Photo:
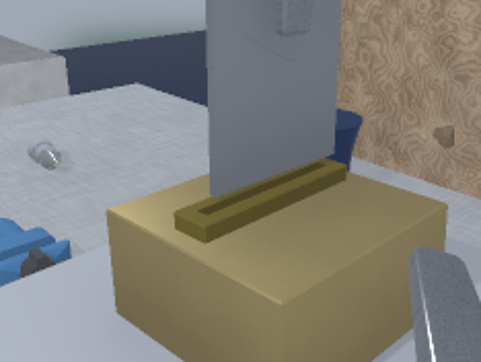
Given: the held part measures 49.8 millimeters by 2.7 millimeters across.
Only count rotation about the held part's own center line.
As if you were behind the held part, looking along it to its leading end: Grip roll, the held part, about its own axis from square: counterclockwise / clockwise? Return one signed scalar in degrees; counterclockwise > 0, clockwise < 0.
-0.1
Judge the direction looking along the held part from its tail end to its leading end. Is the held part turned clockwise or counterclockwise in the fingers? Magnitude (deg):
0.1° clockwise
